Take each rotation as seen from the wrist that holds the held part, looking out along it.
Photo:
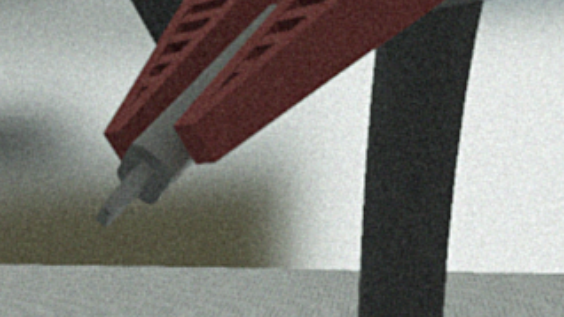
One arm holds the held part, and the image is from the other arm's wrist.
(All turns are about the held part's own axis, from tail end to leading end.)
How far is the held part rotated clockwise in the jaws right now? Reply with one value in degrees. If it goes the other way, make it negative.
32

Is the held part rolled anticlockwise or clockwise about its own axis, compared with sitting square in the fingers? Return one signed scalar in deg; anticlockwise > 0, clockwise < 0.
-32
